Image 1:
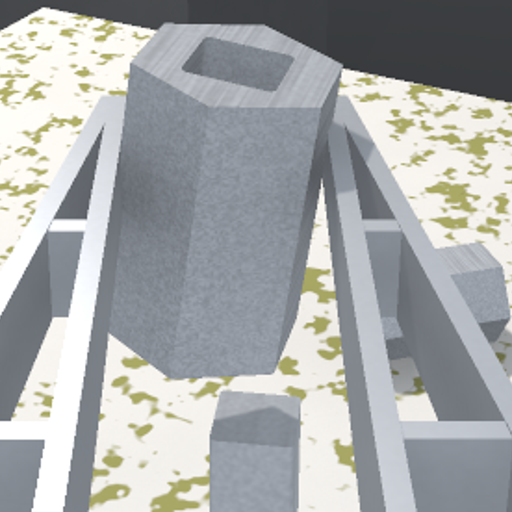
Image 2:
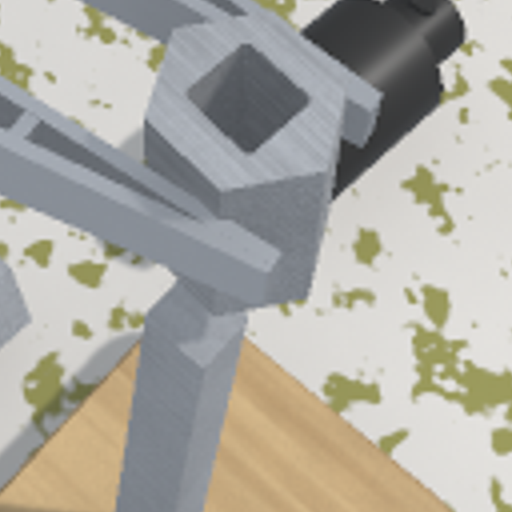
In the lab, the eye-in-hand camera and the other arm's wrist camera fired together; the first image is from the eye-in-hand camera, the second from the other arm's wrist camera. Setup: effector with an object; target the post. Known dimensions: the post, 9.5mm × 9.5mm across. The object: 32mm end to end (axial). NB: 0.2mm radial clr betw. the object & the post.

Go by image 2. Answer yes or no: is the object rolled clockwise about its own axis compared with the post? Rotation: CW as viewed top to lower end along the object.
yes
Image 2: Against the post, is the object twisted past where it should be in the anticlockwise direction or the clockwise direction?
clockwise
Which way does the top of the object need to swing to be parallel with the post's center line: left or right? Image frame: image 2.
right
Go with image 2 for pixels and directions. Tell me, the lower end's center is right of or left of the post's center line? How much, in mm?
right, 2.8 mm
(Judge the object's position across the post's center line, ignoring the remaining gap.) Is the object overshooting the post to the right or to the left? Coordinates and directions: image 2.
right
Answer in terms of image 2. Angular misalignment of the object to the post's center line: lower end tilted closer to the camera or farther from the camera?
farther
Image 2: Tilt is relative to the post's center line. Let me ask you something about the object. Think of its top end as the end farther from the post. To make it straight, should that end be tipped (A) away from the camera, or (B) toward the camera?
A
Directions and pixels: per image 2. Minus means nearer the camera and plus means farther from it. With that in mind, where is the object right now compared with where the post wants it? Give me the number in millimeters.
+5.8 mm
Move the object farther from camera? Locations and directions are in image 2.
No
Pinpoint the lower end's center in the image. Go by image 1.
(199, 324)
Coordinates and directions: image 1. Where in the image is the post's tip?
(256, 418)
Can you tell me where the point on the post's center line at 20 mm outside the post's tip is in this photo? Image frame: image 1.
(258, 265)
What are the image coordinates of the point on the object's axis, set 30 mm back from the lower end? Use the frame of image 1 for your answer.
(236, 81)
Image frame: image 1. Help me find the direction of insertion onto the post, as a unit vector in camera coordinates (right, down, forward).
[0.00, 0.92, 0.39]
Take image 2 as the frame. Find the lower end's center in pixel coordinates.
(238, 230)
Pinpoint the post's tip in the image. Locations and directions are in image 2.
(196, 316)
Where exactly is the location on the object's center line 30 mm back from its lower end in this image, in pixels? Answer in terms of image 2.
(246, 106)
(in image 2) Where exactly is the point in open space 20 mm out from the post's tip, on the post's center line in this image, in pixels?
(213, 230)
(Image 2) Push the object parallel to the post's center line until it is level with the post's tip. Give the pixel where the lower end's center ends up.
(227, 281)
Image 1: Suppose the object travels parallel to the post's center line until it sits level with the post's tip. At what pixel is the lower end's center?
(200, 414)
